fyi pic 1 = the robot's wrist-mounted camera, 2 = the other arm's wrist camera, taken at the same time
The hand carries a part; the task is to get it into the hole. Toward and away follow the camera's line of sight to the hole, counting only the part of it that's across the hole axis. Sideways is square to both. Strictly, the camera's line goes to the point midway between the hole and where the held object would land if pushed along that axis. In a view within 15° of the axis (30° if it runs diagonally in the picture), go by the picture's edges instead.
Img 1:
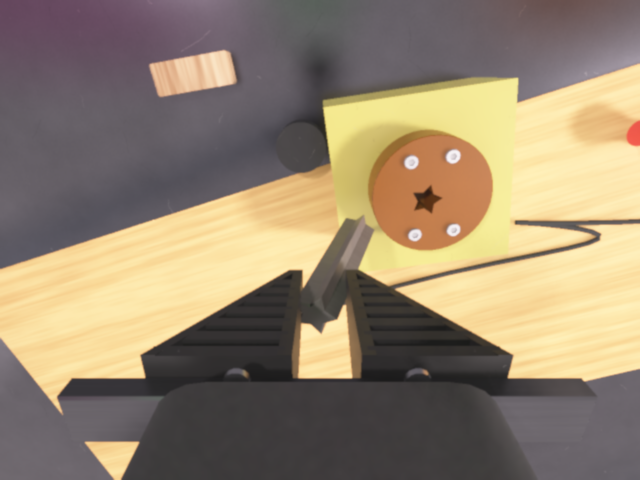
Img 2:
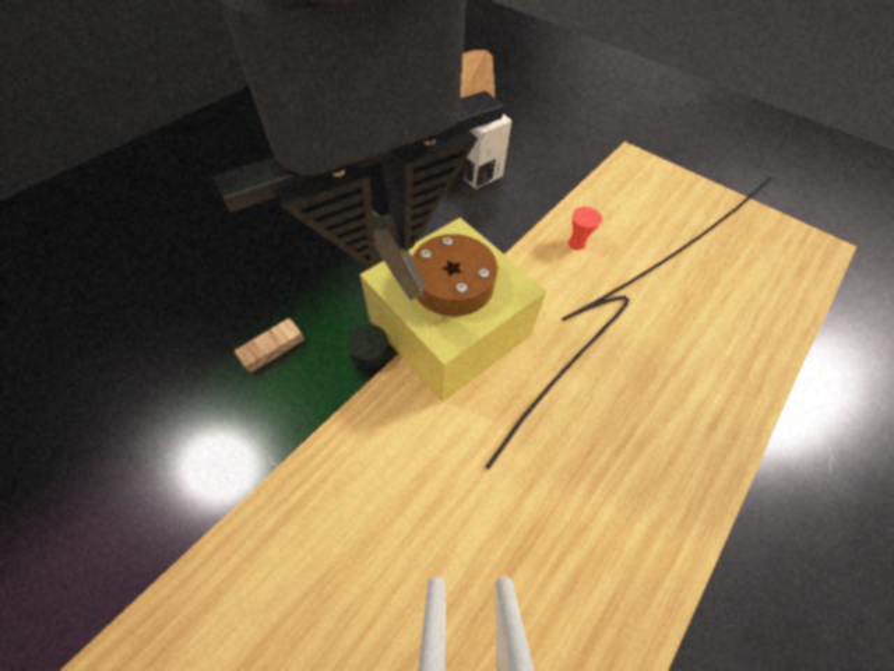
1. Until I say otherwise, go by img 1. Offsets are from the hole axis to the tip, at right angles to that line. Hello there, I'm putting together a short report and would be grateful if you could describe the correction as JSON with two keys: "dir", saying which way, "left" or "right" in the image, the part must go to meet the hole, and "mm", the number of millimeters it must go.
{"dir": "right", "mm": 31}
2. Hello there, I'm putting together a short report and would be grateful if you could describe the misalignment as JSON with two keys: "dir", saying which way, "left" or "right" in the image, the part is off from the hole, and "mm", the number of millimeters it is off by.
{"dir": "left", "mm": 31}
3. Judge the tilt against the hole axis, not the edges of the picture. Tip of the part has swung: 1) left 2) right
2
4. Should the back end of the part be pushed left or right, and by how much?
Right, 16.3°
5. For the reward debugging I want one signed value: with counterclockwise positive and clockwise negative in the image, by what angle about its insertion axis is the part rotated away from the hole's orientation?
-8.2°
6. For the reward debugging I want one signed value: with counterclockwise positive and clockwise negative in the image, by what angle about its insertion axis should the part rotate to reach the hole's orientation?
8.2°
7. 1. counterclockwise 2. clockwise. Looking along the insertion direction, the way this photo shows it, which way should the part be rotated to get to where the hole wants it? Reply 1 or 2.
1
